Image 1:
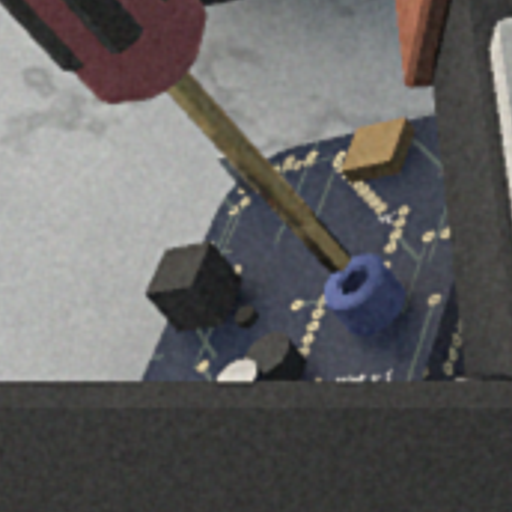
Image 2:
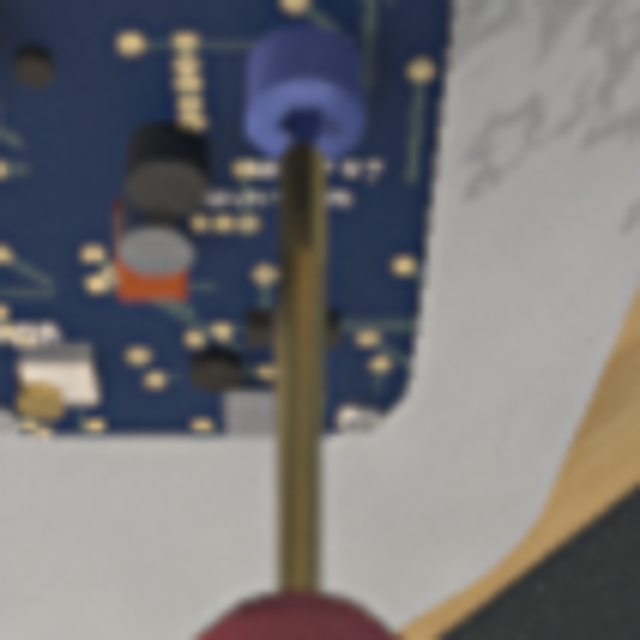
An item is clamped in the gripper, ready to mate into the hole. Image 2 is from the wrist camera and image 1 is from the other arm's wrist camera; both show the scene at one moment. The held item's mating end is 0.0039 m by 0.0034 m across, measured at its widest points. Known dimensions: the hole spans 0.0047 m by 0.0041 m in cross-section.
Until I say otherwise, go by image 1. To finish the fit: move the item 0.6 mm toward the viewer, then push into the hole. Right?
Not yet. Tilt the item's rear end 3 degrees to the right and 2 degrees away from the viewer, pivoting on its tip. Then make that move, and guide it straight in.
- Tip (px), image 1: (340, 263)
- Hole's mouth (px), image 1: (352, 279)
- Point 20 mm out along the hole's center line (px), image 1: (272, 179)
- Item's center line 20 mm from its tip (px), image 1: (256, 169)
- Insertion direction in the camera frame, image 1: [0.57, 0.73, 0.37]
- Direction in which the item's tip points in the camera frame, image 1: [0.60, 0.69, 0.41]
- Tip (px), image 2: (301, 152)
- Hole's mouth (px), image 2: (305, 127)
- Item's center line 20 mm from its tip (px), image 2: (300, 377)
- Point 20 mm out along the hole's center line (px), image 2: (306, 342)
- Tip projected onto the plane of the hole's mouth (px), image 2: (301, 123)
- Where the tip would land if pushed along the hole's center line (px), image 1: (351, 277)
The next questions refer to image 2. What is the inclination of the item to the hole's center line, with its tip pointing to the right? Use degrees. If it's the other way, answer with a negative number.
0
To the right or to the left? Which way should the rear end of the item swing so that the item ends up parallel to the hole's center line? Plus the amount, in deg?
0 degrees
